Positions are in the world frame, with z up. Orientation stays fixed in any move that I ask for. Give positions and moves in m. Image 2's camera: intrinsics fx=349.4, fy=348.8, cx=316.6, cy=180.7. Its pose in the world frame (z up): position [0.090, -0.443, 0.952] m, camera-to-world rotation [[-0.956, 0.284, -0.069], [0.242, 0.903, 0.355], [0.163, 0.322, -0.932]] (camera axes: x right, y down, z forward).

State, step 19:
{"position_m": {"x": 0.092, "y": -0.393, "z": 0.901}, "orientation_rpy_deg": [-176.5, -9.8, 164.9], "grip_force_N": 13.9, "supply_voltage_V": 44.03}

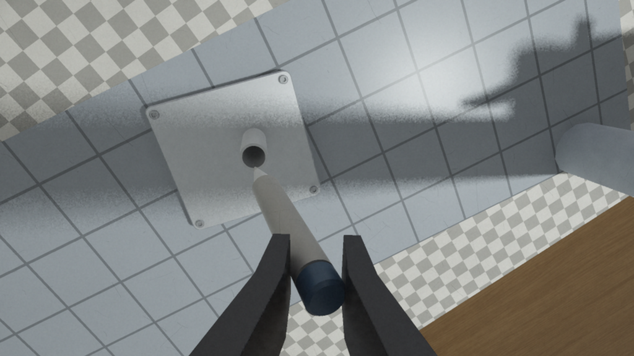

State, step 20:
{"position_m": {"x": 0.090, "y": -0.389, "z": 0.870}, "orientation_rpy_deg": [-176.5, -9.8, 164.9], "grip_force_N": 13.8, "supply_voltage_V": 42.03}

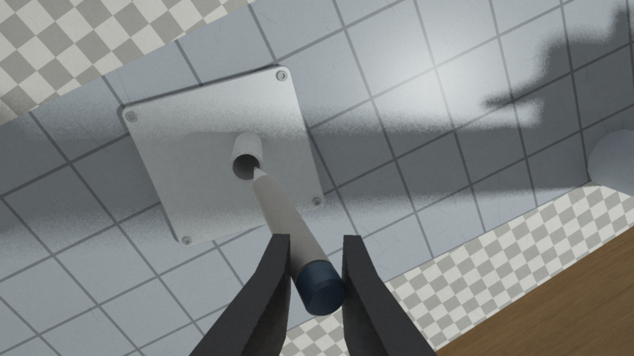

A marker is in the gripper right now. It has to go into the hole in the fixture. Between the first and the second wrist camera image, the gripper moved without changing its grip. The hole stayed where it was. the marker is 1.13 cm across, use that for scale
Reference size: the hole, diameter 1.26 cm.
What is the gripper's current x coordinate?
0.090 m

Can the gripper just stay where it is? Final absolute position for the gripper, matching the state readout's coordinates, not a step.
{"x": 0.090, "y": -0.389, "z": 0.870}
